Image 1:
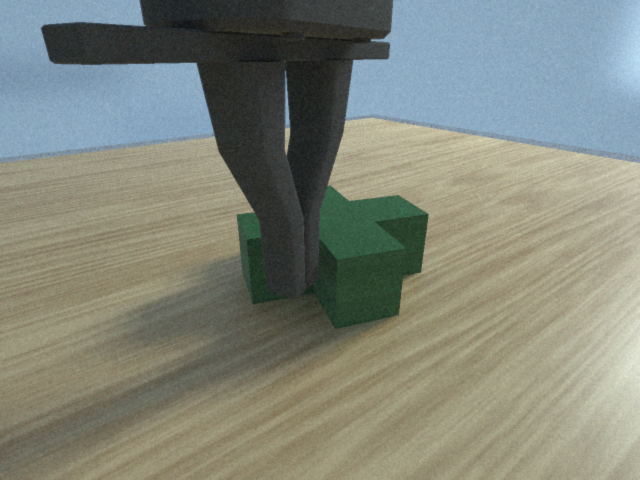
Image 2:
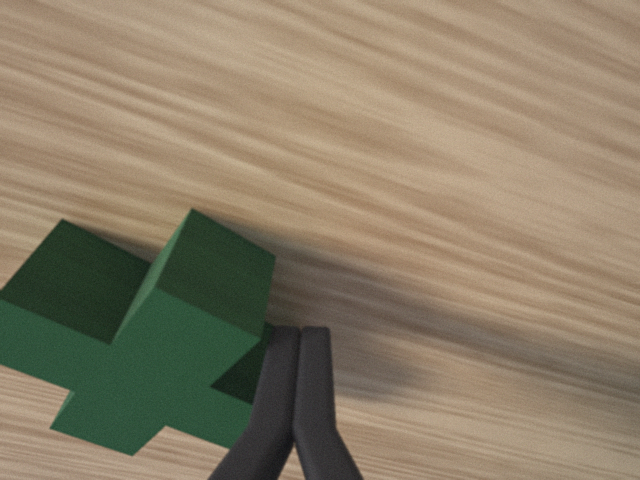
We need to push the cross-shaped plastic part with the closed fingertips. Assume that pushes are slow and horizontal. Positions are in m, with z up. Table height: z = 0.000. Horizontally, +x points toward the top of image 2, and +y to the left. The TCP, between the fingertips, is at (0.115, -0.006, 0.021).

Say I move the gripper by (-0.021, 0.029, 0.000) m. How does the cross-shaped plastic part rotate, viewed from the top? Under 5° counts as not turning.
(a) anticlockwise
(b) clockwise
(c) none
b

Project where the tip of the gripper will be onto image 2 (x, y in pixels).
(211, 381)

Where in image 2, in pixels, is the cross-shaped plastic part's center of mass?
(159, 345)
